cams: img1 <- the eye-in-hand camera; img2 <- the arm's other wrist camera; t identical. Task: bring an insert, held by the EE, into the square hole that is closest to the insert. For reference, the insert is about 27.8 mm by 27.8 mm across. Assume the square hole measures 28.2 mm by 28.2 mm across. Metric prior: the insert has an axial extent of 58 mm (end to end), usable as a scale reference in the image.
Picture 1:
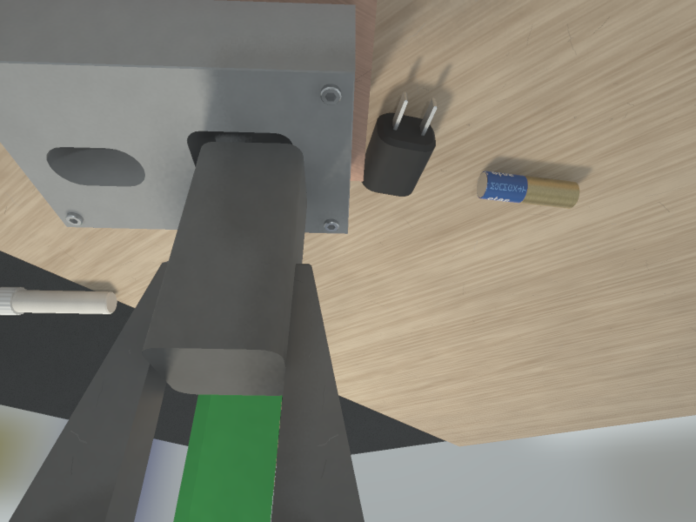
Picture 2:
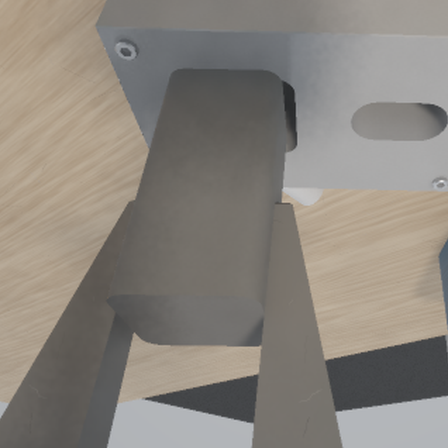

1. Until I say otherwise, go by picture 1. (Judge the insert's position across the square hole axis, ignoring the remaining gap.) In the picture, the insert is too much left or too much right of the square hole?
Too much right

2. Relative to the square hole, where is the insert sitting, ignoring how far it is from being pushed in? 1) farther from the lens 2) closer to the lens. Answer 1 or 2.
1

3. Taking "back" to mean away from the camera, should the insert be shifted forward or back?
forward
